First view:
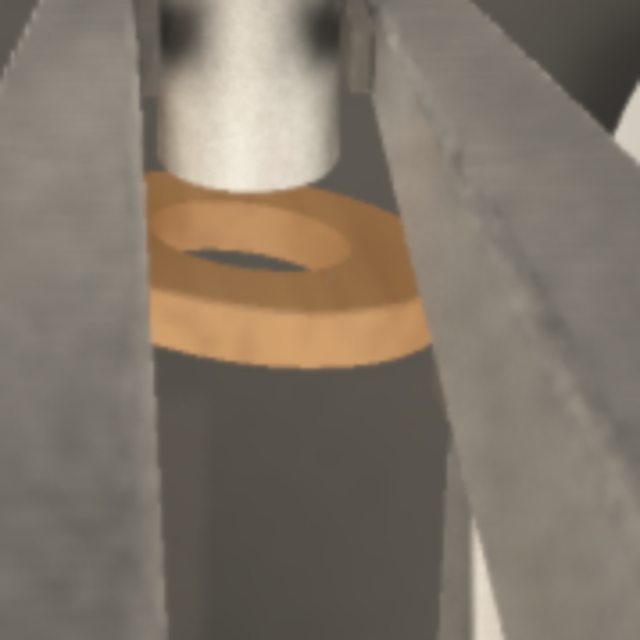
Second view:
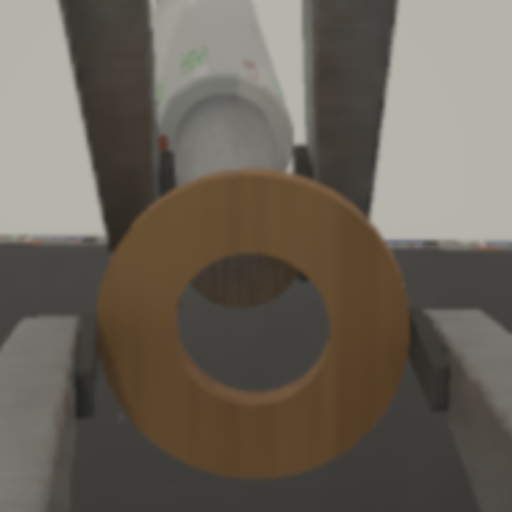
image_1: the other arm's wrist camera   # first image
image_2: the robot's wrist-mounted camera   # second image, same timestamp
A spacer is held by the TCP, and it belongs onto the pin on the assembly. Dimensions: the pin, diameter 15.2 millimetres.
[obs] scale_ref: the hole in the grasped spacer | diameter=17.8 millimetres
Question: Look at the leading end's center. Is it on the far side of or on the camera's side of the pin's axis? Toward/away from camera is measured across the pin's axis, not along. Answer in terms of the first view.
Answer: far side
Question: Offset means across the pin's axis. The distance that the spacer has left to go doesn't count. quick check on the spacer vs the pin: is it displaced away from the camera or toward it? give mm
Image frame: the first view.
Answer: away from the camera, 4.9 mm
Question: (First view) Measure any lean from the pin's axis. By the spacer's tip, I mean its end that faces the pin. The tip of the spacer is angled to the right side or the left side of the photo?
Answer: It is angled to the right side.
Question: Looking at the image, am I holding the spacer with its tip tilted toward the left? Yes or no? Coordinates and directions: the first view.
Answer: No
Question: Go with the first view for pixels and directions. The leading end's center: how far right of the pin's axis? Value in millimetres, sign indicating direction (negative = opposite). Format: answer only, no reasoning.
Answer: +0.3
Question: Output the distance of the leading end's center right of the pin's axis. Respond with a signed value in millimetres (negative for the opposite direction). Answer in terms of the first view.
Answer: +0.3
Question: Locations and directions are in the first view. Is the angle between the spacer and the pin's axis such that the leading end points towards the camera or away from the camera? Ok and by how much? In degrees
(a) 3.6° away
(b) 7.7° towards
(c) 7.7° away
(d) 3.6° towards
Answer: c
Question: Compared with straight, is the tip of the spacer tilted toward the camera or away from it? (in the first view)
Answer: The tip is tilted 7.7° away from the camera.
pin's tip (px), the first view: [247, 152]
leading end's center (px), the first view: [250, 234]
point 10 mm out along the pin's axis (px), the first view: [246, 261]
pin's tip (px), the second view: [241, 250]
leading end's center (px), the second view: [254, 318]
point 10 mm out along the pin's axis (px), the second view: [246, 280]
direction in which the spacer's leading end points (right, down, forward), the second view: [0.08, -0.19, 0.98]
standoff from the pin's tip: 9.9 mm
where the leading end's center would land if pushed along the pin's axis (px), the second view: [248, 287]
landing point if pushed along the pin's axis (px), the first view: [251, 129]
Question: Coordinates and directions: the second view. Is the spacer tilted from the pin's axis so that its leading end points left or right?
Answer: right
